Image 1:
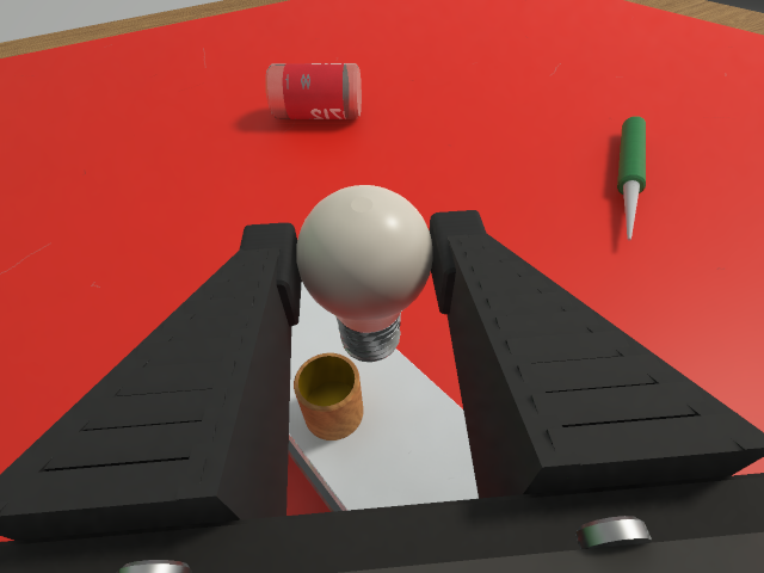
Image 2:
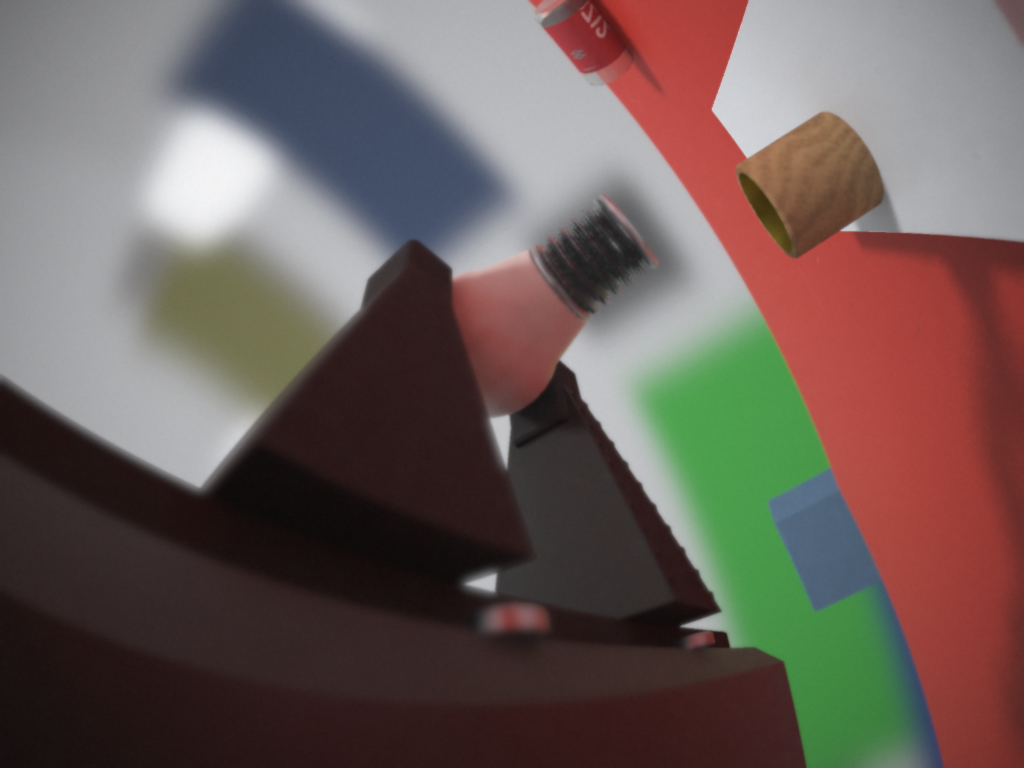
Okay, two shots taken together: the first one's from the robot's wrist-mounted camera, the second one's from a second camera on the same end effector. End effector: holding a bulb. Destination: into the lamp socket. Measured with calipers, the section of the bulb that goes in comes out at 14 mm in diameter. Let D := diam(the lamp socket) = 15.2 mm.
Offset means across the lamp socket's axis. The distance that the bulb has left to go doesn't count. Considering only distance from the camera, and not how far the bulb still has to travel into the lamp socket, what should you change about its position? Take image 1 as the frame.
Move it farther from the camera
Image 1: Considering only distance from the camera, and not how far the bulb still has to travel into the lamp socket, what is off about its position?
It is too close to the camera
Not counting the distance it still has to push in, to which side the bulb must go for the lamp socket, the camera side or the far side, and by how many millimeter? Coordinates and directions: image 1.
To the far side, 2.7 mm.
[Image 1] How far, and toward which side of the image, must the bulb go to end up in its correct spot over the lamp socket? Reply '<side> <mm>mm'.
left 12.3mm
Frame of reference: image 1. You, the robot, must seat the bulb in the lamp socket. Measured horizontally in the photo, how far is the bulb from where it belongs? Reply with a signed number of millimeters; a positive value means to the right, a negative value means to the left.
+12.3 mm
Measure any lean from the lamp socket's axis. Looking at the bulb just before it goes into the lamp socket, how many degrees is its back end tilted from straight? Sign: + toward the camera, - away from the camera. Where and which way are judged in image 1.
+6°
